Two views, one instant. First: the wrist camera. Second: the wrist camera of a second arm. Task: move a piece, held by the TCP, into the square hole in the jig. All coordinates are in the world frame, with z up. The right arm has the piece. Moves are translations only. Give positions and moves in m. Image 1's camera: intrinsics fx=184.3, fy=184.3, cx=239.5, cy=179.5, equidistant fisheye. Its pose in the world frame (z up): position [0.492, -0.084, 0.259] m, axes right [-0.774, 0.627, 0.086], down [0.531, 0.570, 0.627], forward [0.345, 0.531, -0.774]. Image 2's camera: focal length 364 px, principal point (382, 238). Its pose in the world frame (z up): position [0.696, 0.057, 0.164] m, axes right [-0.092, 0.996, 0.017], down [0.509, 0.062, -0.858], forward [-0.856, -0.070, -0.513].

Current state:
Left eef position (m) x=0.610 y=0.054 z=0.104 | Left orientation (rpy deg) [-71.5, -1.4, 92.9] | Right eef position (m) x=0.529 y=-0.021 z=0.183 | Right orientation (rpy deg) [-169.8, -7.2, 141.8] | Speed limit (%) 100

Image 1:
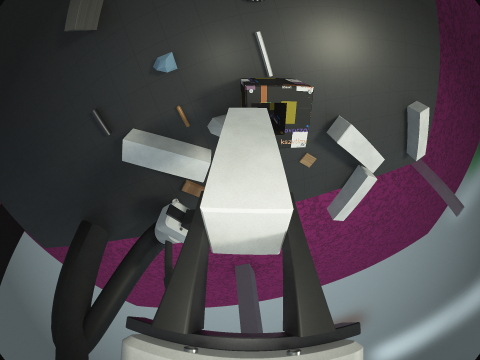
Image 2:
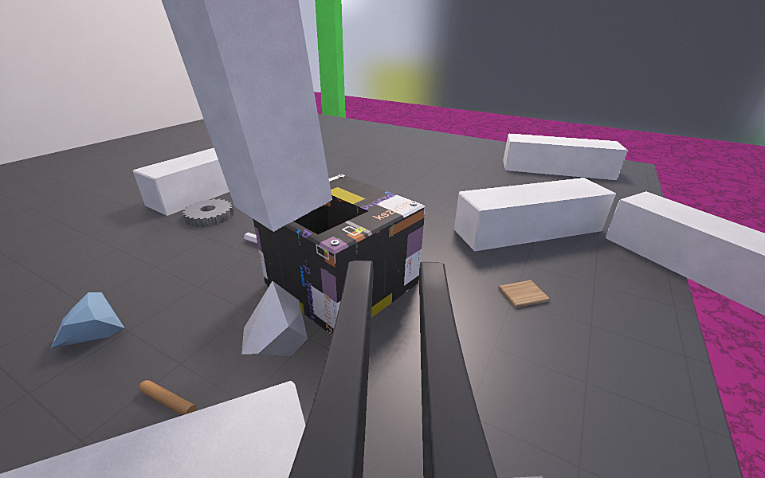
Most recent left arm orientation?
[-71.5, -1.4, 92.9]
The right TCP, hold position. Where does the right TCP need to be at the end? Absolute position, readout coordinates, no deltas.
x=0.529 y=-0.021 z=0.183
